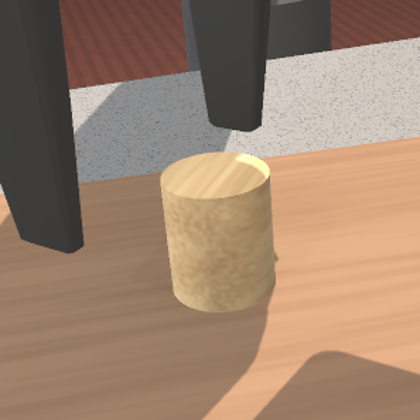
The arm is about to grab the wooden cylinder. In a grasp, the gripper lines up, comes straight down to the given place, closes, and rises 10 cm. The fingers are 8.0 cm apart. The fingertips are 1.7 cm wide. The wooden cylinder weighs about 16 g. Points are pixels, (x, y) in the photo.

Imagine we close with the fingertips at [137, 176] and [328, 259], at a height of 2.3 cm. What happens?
It's held firmly, and lifts cleanly.
